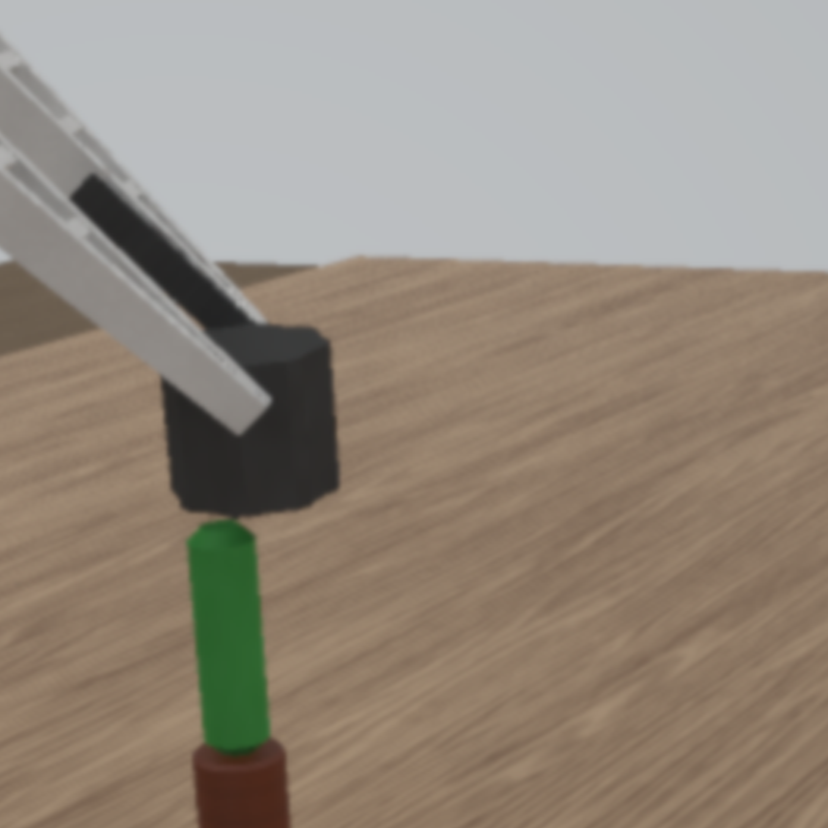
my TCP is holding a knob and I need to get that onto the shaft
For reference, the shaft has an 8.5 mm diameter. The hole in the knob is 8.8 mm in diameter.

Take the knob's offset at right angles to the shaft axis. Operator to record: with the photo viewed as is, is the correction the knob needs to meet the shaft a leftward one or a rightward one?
Leftward
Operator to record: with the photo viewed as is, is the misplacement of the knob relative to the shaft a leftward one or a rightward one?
Rightward
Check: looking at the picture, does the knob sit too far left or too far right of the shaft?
Too far right
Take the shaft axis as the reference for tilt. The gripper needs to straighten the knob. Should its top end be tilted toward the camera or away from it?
away
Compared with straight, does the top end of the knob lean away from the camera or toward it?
toward
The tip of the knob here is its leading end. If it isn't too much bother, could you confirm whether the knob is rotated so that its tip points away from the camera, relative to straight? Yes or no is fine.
Yes
